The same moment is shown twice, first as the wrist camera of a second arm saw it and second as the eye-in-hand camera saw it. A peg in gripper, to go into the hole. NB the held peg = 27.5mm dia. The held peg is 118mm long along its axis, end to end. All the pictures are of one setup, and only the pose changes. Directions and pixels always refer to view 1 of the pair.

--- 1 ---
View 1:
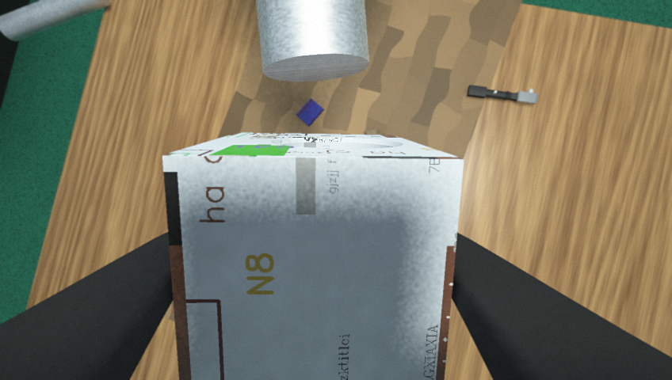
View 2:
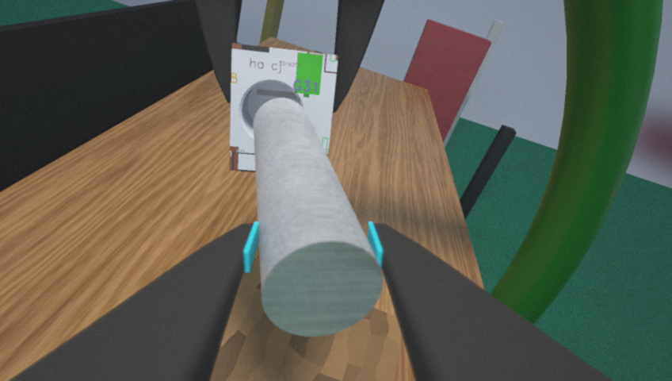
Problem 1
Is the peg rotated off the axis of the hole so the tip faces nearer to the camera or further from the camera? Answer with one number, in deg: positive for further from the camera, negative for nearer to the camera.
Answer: -8

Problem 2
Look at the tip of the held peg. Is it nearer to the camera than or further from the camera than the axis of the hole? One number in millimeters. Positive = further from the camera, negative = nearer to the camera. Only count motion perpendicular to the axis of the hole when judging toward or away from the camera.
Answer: 3.2
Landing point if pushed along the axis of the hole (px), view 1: (315, 140)

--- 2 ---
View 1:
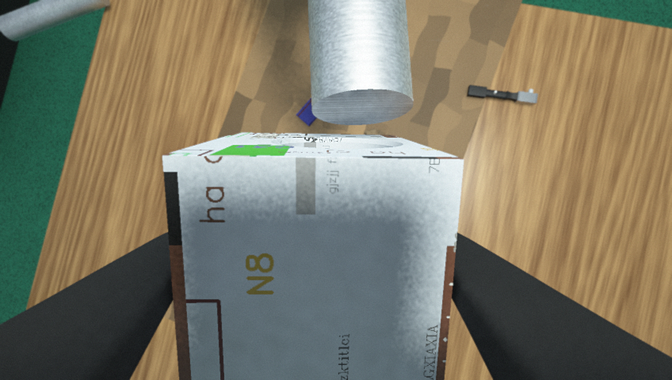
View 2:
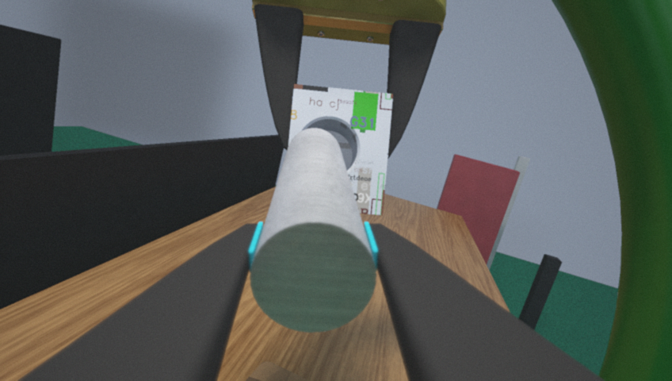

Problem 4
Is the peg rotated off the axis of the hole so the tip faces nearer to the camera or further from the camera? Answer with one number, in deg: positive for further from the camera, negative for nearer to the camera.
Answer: -20

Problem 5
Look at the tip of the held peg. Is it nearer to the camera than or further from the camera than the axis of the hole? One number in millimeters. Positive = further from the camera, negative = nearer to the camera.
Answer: 6.2
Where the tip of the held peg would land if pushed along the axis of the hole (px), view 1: (361, 140)

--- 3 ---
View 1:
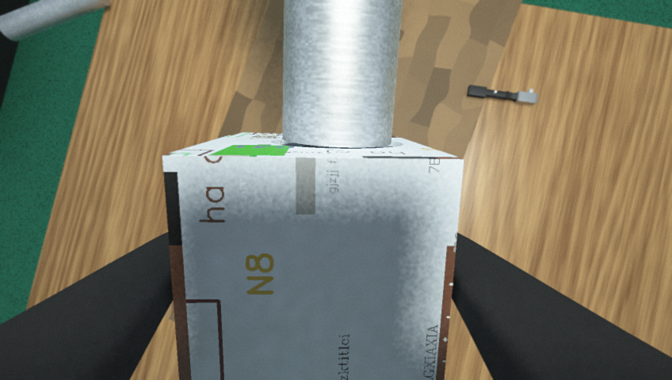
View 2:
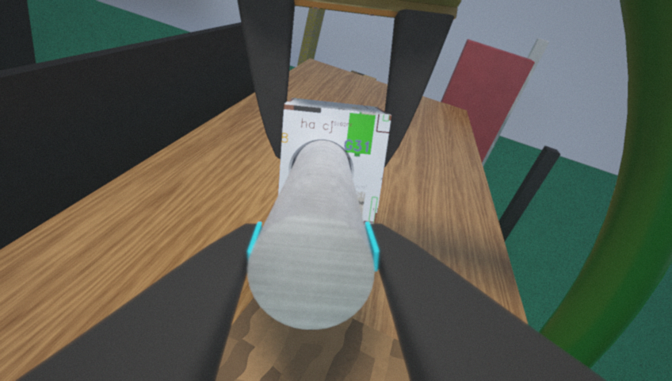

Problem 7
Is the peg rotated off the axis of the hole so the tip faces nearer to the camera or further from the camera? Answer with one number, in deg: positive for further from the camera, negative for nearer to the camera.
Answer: 2

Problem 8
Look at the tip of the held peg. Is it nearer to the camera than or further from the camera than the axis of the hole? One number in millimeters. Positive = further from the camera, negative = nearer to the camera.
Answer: -2.9
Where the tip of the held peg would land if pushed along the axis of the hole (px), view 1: (336, 143)

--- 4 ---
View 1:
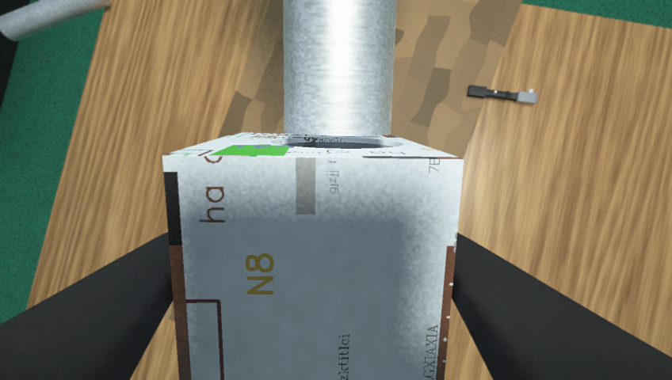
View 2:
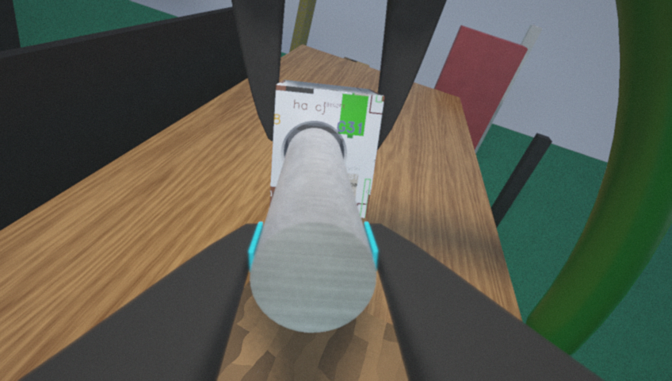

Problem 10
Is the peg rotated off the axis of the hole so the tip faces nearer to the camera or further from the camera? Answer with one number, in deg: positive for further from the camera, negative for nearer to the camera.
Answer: 0

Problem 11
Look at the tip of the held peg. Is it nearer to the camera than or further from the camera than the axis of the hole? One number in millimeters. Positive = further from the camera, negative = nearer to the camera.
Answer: 0.0
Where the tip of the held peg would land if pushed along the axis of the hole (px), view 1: (337, 142)

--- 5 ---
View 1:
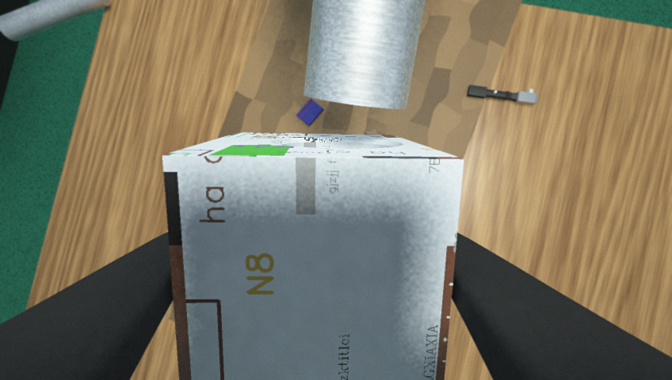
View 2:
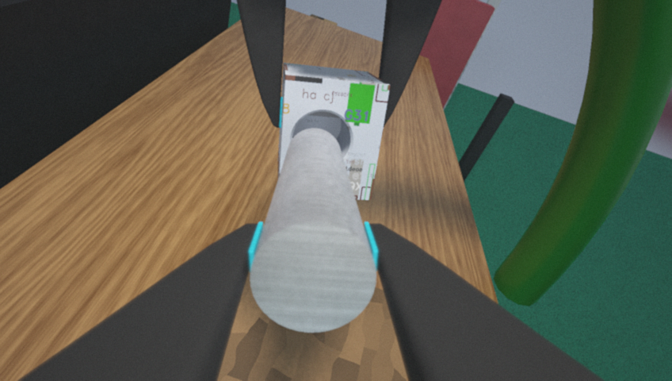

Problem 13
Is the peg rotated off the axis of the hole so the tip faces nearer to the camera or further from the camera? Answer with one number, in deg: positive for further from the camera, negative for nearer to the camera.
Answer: 5

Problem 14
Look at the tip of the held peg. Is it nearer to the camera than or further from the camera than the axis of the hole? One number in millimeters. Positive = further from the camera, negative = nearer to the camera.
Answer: 4.6
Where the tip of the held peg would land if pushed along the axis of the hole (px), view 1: (353, 141)
